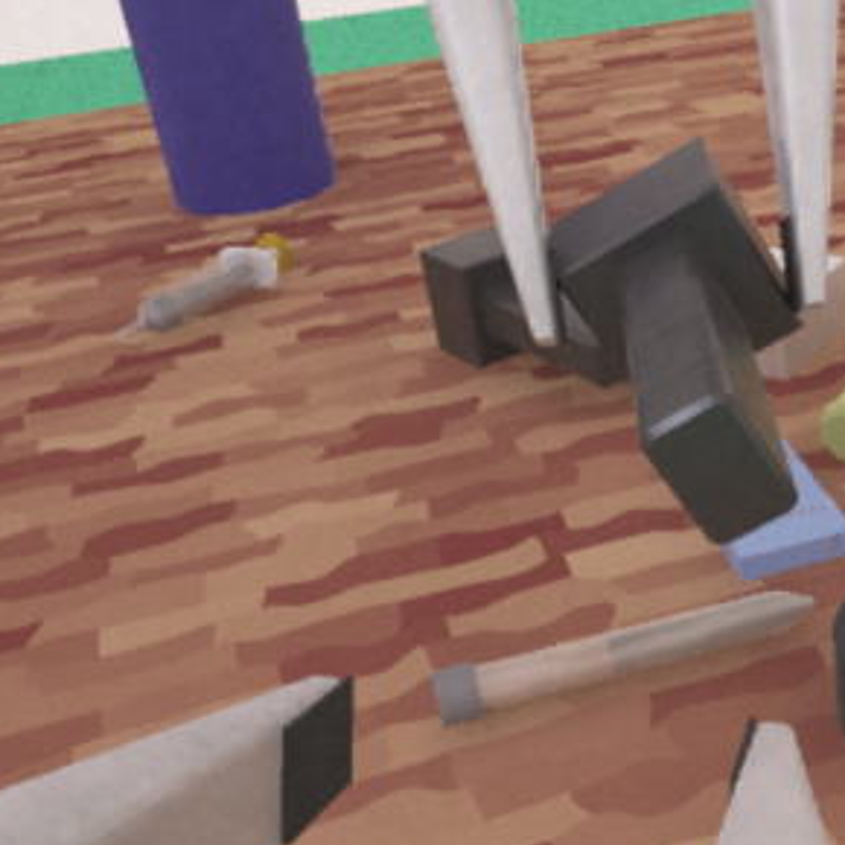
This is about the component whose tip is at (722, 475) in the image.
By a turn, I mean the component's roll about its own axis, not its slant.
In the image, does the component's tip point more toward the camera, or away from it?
Toward
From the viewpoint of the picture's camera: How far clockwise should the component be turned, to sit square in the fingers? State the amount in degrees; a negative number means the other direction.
25
